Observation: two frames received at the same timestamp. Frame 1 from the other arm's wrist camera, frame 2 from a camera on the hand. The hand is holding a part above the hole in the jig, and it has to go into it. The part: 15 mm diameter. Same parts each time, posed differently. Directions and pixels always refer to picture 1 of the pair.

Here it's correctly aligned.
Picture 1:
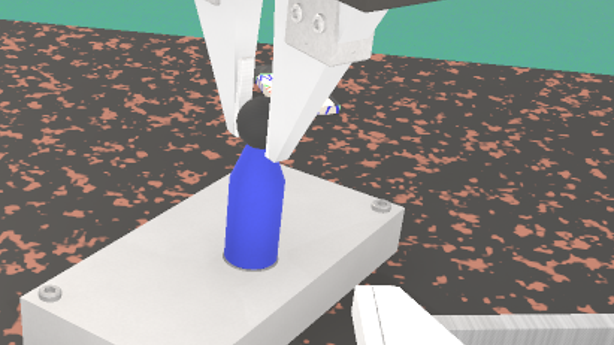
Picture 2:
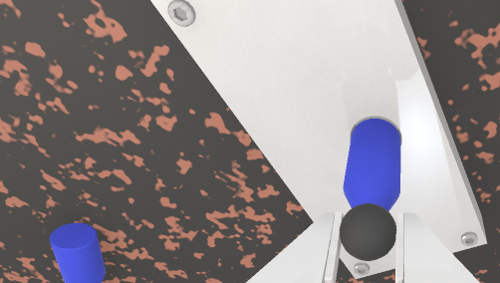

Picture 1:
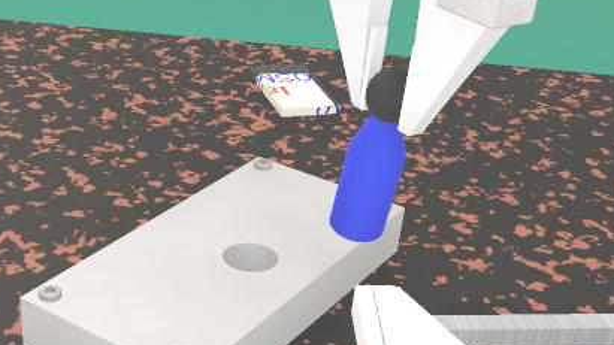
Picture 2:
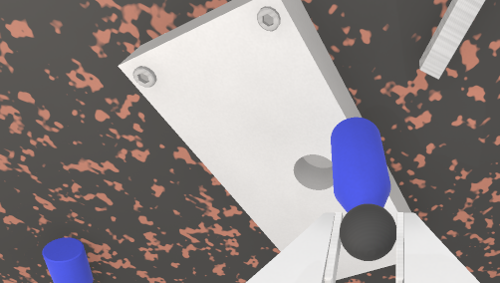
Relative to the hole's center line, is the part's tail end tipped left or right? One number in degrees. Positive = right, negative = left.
5
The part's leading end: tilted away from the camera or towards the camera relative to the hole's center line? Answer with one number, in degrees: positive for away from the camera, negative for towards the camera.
7
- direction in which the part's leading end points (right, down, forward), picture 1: [-0.11, 0.74, 0.67]

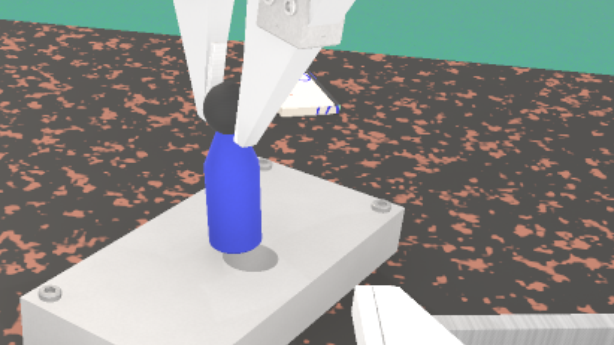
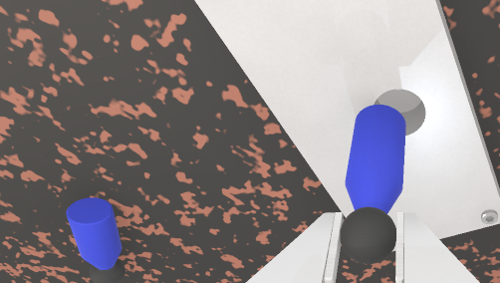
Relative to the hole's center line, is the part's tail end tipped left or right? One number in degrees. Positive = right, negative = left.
-6
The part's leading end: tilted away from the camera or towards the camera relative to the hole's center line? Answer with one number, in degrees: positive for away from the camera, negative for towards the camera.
3
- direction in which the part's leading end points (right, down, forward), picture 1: [0.07, 0.80, 0.59]

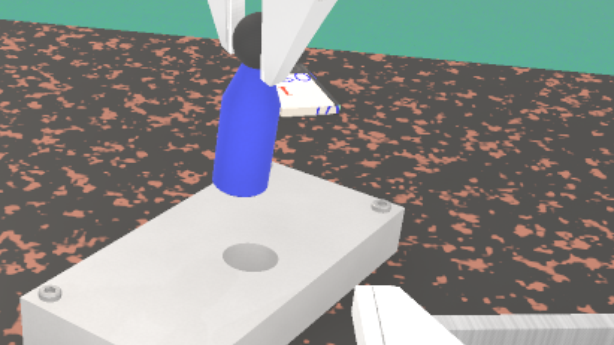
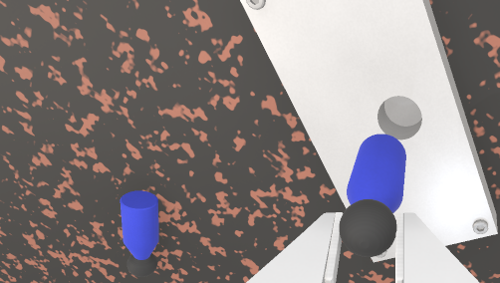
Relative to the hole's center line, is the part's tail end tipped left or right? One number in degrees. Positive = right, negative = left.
3
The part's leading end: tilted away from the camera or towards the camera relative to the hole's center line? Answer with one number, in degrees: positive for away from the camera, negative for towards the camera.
5
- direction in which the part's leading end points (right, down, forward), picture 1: [-0.09, 0.77, 0.63]

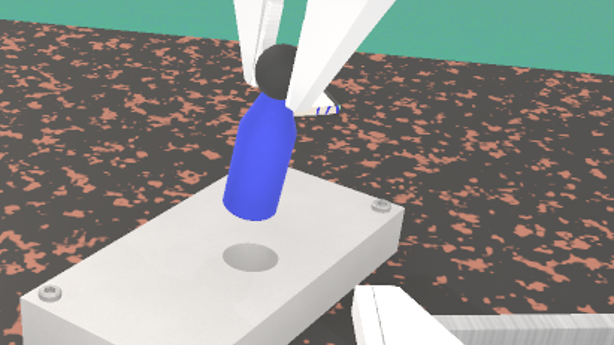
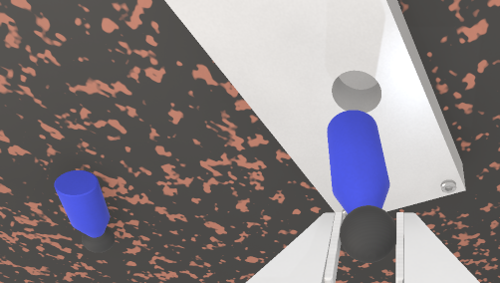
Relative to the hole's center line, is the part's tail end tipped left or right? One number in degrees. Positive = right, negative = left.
7
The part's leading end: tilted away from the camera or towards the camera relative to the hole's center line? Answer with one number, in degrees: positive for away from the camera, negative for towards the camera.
7
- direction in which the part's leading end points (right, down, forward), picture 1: [-0.16, 0.74, 0.66]
